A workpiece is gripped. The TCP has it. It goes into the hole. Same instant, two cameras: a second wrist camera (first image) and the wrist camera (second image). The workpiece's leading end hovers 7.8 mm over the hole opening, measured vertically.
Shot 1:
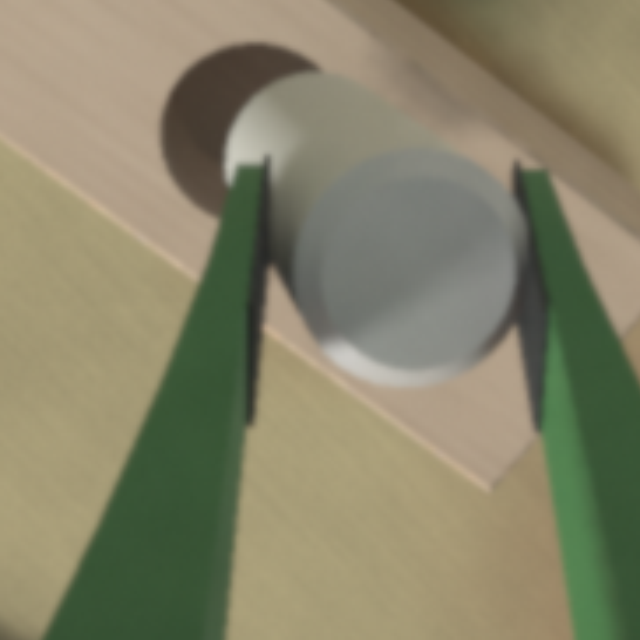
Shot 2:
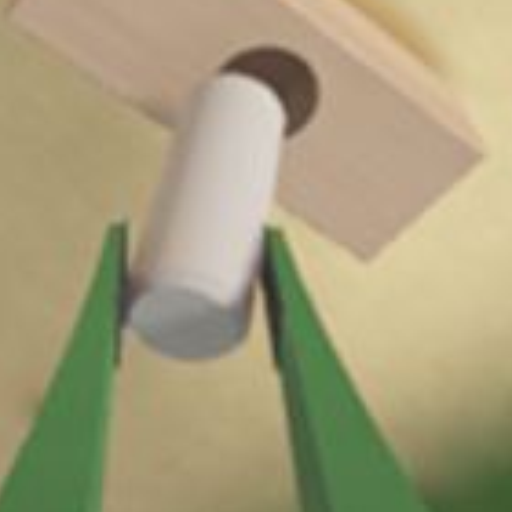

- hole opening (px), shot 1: [255, 135]
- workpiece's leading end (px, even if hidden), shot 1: [312, 157]
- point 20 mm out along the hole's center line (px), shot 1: [245, 186]
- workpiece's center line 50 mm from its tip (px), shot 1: [405, 259]
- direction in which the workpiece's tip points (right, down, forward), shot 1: [-0.20, -0.12, 0.97]
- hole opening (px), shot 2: [264, 96]
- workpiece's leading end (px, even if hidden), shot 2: [232, 113]
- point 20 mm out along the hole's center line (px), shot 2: [273, 147]
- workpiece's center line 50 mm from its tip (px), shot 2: [189, 299]
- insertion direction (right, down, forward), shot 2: [-0.01, -0.53, 0.85]
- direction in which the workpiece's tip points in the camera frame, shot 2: [0.16, -0.61, 0.78]
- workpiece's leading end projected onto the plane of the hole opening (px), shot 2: [230, 94]
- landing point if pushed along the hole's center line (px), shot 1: [313, 139]
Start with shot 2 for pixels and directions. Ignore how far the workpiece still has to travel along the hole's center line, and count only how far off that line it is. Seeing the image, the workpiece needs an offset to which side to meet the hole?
The right
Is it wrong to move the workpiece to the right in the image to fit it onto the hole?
No
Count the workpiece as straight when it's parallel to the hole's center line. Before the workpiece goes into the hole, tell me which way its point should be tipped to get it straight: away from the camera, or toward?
Away
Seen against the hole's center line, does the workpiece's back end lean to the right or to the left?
left
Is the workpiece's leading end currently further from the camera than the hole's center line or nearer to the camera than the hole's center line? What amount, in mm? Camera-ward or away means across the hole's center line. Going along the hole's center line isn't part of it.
nearer, 1.5 mm
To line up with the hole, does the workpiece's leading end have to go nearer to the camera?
no
